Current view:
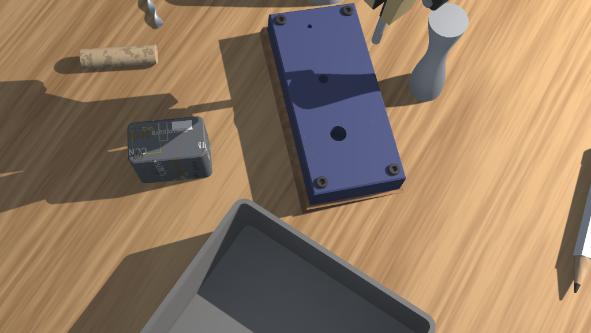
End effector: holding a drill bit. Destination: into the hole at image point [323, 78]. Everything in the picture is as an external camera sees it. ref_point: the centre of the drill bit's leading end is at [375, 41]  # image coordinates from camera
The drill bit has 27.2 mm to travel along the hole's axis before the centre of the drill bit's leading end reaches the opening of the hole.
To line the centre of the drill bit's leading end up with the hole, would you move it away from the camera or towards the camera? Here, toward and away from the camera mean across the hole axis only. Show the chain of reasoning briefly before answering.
Leading end at [375, 41], hole at [323, 78]
Gap along the axis ≈ 27.2 mm
Pushed straight in, it lands at [365, 67]
Its miss has a component of 23.6 px away from the camera
Scale that way ≈ 1.59 px/mm
Offset = 23.6 / 1.59 = 14.8 mm
=> Towards
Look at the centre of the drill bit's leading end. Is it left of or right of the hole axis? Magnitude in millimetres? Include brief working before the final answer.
Leading end at [375, 41], hole at [323, 78]
Gap along the axis ≈ 27.2 mm
Pushed straight in, it lands at [365, 67]
Its miss has a component of 36.5 px right
Scale that way ≈ 1.83 px/mm
Offset = 36.5 / 1.83 = 19.9 mm
=> 19.9 mm right
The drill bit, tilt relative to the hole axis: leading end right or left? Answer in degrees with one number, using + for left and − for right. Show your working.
Leading end at [375, 41]
10 mm back along its center line: [379, 30]
If it were straight, that would be at [379, 30]
The difference has a component of 0.0 px right
At about 1.99 px/mm, that's 0.0 / 1.99 = 0.0 mm
Its back end leans asin(0.0 / 10) = 0° that way
=> 0
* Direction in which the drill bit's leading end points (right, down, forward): [-0.10, 0.37, 0.92]
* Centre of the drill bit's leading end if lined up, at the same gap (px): [330, 52]
